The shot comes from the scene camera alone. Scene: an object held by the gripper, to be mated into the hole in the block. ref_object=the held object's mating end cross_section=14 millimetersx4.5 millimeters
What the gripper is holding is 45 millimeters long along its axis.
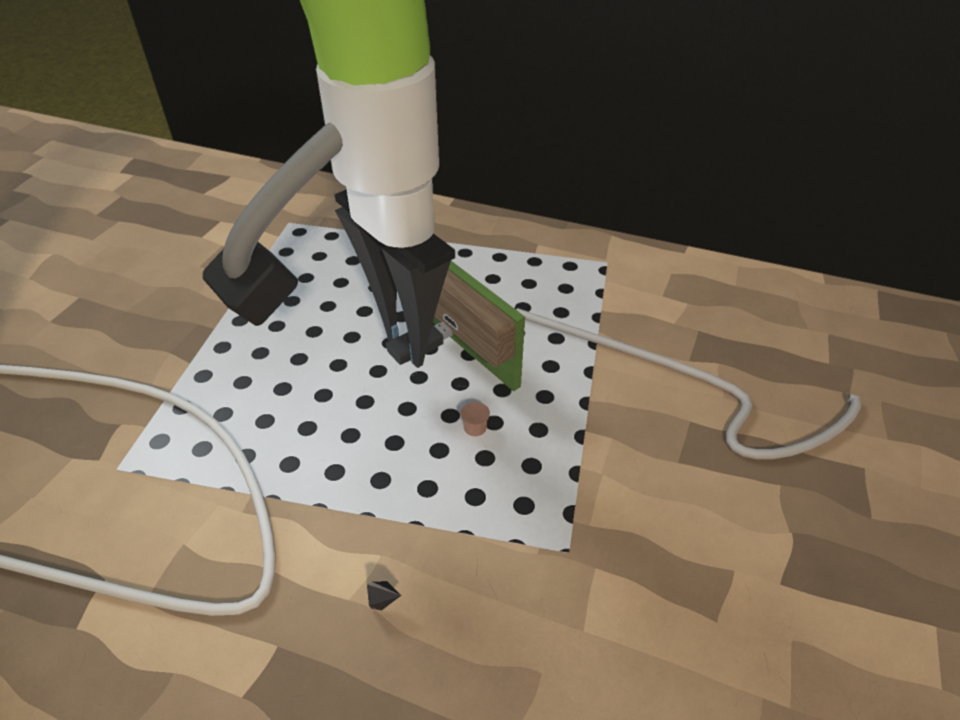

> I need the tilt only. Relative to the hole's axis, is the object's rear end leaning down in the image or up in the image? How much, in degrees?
Up, 2°
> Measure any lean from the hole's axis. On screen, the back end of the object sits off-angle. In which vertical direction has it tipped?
Up
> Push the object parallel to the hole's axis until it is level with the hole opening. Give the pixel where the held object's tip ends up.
(455, 323)
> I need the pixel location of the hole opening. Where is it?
(450, 321)
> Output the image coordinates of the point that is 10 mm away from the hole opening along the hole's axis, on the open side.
(439, 327)
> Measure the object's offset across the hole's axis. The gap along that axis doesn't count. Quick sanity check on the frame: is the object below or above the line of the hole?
Below
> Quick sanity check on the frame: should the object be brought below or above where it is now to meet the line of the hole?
Above
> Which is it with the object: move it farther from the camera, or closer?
Move it farther from the camera, 6 mm.
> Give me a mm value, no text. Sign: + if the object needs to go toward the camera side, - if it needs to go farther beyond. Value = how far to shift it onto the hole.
-6
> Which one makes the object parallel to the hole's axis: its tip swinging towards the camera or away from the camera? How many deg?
Away, 2°
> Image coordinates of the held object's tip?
(447, 327)
